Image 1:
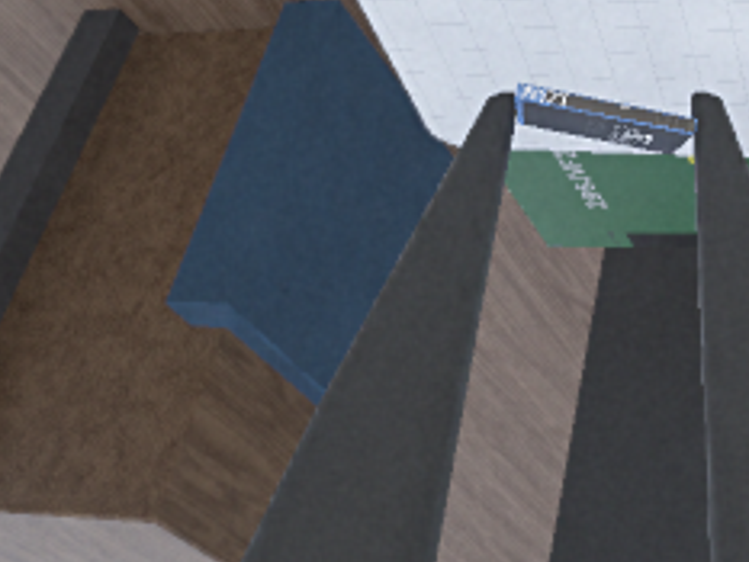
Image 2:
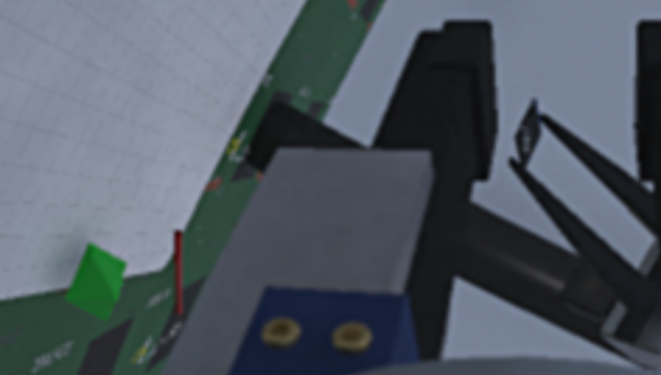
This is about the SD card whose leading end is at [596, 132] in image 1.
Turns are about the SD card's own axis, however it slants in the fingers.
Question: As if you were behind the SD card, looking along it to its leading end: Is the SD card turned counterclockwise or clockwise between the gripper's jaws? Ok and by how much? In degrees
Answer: 10.8 degrees clockwise
